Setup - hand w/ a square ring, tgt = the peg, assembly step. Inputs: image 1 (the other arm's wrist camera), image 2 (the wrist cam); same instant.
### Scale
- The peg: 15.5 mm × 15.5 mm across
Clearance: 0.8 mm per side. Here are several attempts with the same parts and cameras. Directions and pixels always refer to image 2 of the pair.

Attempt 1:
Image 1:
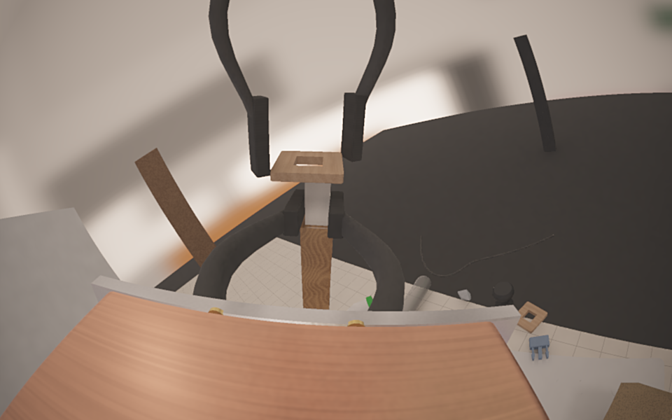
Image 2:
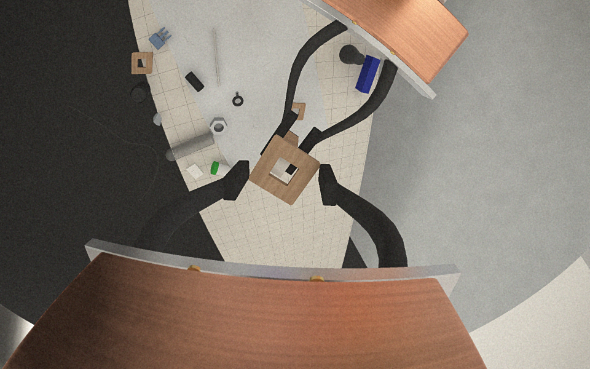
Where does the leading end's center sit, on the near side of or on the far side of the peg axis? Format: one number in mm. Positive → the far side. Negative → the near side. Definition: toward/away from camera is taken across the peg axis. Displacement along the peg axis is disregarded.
2.0
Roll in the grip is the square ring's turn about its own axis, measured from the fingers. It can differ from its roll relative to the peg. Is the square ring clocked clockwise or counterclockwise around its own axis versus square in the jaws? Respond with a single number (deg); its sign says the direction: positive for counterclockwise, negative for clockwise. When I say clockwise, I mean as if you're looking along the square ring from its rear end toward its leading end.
-31

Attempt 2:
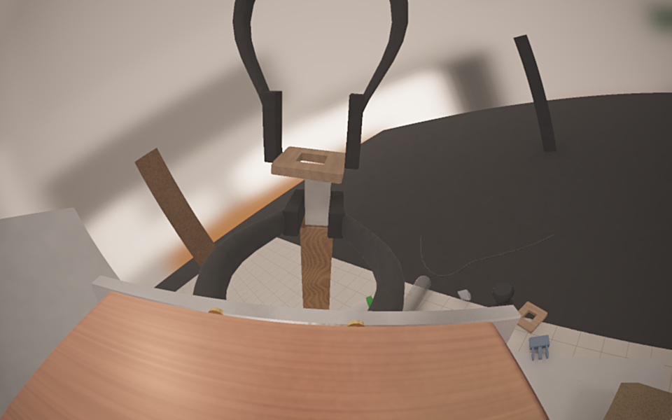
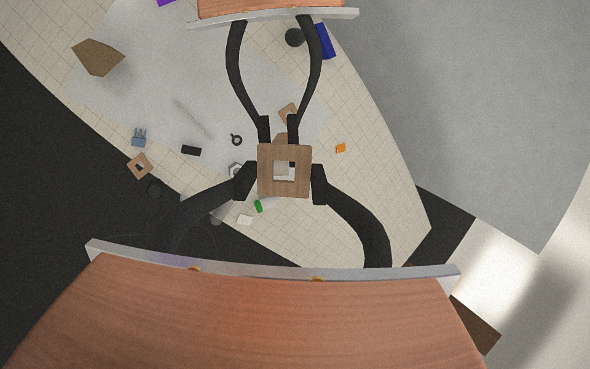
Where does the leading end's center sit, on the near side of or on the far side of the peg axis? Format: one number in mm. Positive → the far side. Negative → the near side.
0.5
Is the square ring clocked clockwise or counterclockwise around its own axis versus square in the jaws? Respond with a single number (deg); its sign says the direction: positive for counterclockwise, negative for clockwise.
0

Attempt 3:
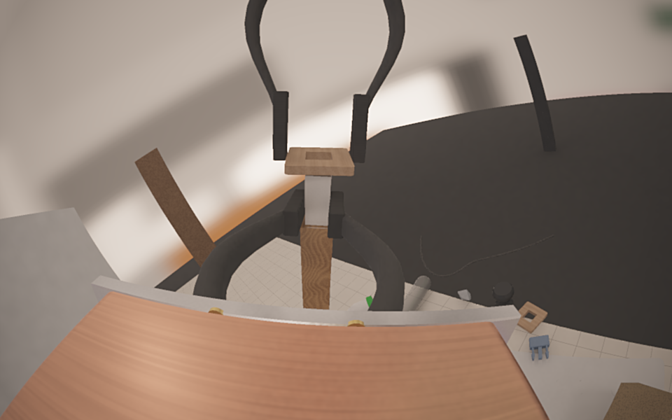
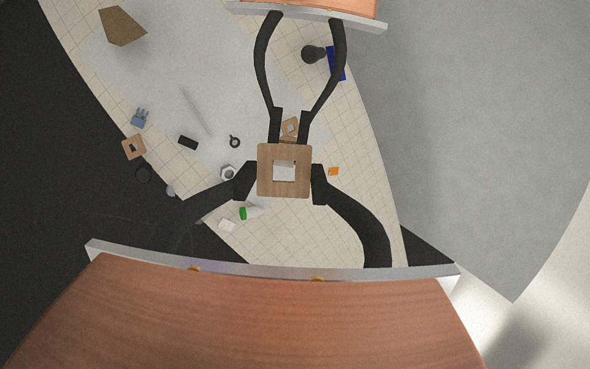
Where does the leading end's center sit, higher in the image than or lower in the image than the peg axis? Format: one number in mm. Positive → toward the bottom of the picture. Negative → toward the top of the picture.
10.1
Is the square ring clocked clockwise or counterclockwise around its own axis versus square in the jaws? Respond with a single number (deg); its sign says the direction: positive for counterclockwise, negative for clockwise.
0
